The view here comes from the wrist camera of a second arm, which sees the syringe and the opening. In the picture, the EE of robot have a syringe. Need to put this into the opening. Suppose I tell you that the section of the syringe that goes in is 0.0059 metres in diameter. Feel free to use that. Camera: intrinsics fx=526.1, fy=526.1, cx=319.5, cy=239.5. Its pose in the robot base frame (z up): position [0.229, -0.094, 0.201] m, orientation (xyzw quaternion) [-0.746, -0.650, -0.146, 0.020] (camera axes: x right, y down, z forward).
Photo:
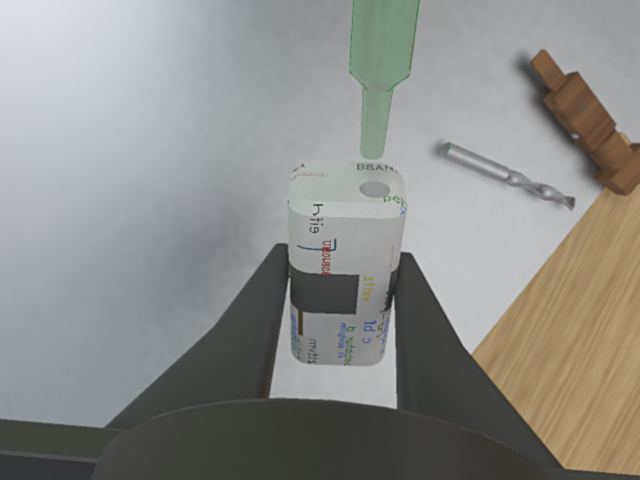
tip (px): (371, 154)
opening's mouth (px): (374, 189)
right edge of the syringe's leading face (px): (383, 154)
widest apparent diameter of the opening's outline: 31 px
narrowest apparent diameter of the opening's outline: 17 px
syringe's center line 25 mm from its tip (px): (383, 29)
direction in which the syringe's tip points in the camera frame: [-0.02, 0.77, 0.63]
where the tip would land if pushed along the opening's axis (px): (368, 188)

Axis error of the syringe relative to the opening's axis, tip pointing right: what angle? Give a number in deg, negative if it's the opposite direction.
0

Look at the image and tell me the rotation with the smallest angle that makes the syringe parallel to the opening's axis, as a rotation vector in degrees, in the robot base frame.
[0, 0, 0]

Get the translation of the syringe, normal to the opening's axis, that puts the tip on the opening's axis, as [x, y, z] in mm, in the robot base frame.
[0.2, 1.3, 0.4]

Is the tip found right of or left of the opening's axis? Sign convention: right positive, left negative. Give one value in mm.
-1.4

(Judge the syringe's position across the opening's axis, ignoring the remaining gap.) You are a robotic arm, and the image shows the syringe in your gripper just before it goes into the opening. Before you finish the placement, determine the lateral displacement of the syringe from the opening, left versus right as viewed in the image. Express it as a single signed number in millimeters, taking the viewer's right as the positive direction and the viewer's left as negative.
-1.4 mm

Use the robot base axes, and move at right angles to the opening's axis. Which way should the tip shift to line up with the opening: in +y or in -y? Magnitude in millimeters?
+y, 1.3 mm
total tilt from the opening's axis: 0°
